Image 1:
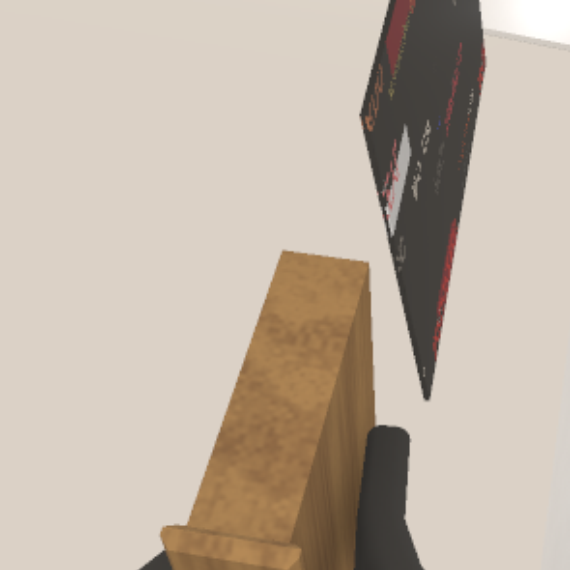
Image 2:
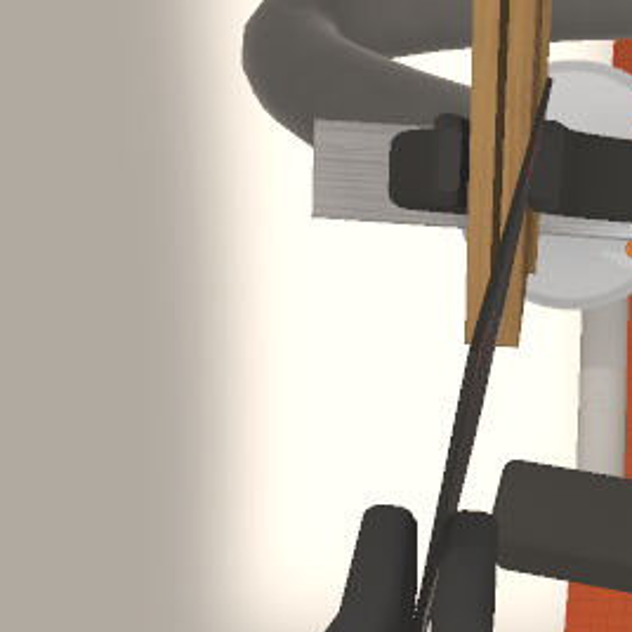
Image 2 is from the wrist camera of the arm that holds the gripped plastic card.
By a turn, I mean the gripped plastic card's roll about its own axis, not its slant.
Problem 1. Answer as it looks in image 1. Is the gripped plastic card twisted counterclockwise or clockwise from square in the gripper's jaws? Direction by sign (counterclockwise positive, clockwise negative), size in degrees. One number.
9
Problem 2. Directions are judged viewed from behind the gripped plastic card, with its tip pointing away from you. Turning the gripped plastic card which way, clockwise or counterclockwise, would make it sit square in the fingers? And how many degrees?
counterclockwise, 9°
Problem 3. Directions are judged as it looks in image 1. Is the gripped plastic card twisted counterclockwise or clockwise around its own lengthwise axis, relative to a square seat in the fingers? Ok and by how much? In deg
counterclockwise, 9°
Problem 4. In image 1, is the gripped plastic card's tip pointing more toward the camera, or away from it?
toward
